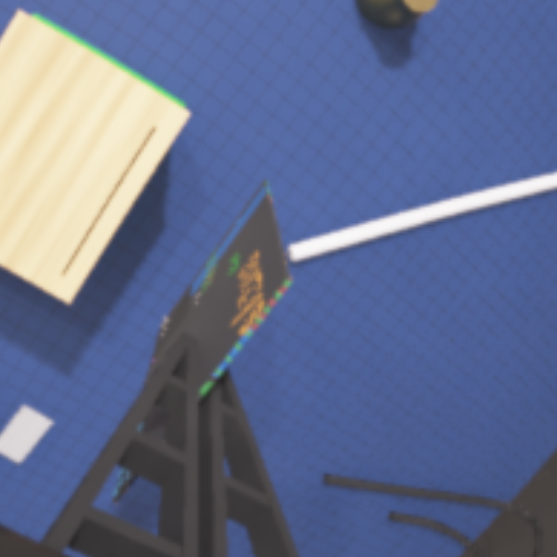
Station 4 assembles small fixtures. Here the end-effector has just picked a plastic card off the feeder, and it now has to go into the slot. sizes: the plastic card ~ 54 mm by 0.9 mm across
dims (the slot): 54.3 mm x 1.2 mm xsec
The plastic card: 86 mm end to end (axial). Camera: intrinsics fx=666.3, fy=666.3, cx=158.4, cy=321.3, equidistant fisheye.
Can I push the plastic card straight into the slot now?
Not yet. Swing the plastic card's rear end 11 degrees right and 2 degrees up in the image, pivoting on its tip. Move the plastic card 30 mm left and 13 mm up in the image. Then slide it straight in.
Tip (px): [212, 255]
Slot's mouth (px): [107, 202]
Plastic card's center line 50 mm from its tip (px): [203, 322]
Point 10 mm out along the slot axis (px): [107, 208]
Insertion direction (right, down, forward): [-0.07, -0.35, 0.93]
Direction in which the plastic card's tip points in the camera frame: [0.11, -0.39, 0.92]
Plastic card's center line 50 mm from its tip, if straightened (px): [245, 315]
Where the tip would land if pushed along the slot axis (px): [204, 242]
